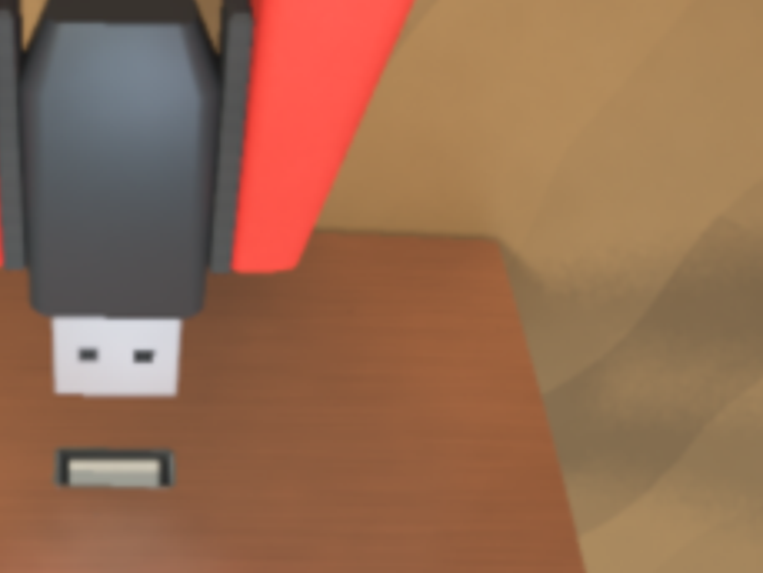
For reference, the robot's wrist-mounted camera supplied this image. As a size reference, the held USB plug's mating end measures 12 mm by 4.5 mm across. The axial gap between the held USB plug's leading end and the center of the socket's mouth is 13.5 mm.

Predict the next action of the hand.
It's lined up and straight, so push it straight in.

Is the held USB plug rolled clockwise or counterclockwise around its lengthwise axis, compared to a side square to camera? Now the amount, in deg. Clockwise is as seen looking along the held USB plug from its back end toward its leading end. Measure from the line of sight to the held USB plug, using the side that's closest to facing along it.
Clockwise, 0.1°

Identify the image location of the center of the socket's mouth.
x=114, y=467

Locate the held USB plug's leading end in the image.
x=115, y=379

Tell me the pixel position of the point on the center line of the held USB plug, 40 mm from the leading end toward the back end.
x=120, y=30

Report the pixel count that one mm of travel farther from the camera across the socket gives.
7.2

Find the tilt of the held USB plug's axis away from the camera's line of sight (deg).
43.7°

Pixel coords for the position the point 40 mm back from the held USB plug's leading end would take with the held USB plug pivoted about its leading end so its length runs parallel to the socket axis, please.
x=119, y=30

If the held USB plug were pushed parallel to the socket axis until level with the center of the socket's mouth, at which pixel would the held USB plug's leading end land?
x=114, y=466
